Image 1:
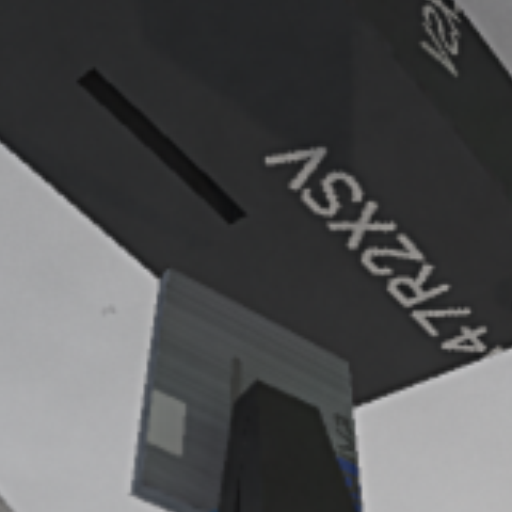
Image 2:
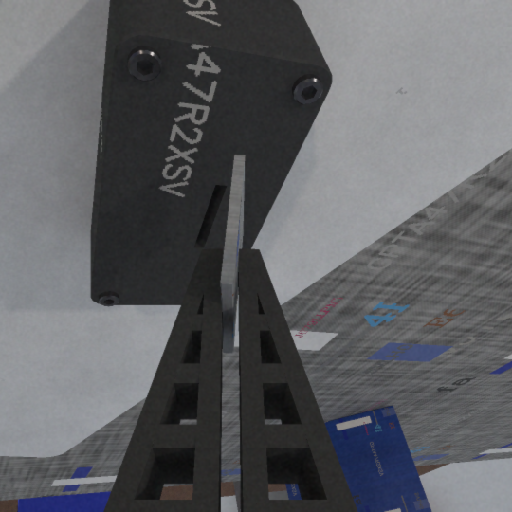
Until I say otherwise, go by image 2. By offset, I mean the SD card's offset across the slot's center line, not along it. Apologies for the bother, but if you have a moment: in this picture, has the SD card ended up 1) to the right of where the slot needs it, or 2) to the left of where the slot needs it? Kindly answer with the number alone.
1
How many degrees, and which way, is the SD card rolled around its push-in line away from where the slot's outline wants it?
16° counterclockwise.
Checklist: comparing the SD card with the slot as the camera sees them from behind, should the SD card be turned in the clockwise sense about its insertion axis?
Yes
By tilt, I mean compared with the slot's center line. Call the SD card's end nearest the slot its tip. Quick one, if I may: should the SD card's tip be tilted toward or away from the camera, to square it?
Toward
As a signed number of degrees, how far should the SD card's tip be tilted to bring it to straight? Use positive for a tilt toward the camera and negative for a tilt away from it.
+4°
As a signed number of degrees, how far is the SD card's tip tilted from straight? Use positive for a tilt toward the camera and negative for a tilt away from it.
-4°
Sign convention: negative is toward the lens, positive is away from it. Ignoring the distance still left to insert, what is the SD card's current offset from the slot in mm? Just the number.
-17
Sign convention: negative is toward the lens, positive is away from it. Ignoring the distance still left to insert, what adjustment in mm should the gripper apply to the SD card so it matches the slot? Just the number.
17
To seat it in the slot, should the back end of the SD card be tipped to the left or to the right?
right
